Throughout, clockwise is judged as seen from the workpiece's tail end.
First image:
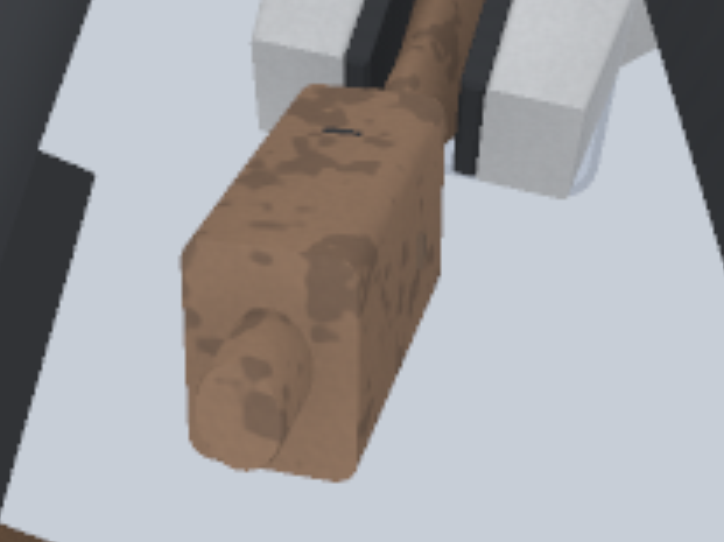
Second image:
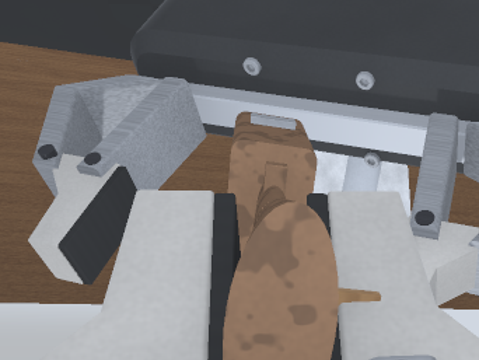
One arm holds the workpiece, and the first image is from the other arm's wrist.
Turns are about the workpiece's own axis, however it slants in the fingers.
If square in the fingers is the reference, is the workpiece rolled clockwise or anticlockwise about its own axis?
clockwise

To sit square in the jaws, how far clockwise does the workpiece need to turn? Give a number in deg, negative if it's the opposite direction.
-7.6
